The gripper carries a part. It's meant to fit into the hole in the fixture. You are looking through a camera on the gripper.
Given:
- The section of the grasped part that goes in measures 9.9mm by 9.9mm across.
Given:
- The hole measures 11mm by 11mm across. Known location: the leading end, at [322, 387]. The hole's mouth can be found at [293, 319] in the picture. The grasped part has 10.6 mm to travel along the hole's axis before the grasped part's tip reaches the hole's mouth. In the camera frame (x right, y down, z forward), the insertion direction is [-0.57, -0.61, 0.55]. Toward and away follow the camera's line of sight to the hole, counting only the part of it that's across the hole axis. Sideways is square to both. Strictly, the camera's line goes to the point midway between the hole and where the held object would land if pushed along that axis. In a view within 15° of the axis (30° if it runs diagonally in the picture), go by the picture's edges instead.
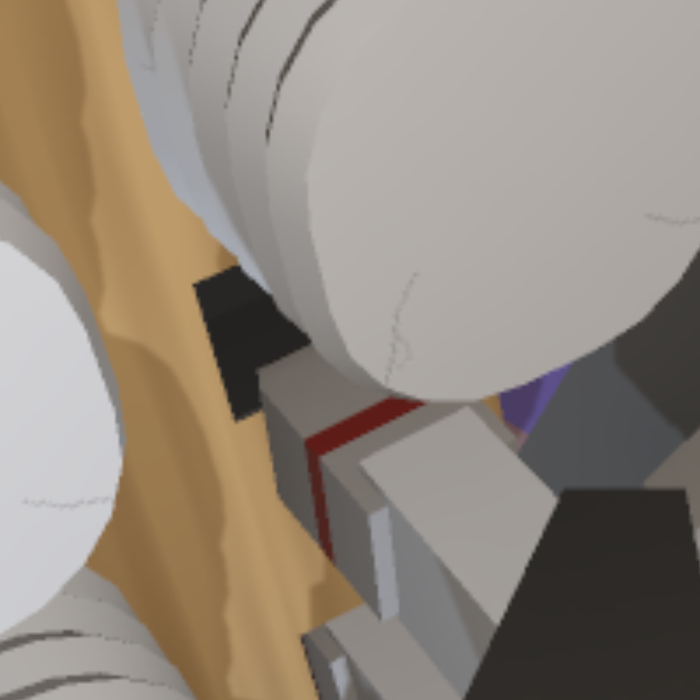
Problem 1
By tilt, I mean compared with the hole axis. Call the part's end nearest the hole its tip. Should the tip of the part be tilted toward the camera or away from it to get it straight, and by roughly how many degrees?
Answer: Away from the camera, 10°
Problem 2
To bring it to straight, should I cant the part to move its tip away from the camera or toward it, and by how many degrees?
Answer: Tip away from the camera, 10°
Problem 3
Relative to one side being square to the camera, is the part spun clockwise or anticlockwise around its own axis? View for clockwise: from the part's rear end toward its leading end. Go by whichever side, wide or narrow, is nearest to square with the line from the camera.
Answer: Clockwise
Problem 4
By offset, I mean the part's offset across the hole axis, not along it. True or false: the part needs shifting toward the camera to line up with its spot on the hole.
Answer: False
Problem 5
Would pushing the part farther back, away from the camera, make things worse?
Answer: No
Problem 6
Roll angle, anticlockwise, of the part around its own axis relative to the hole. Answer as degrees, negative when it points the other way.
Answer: -1
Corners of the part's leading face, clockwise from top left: [257, 370], [374, 314], [383, 404], [273, 459]
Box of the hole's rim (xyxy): [196, 216, 383, 419]
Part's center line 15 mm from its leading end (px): [462, 548]
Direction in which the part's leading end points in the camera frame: [-0.61, -0.68, 0.40]
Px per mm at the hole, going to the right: 15.5
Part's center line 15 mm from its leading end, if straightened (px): [445, 525]
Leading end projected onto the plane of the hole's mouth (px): [245, 300]
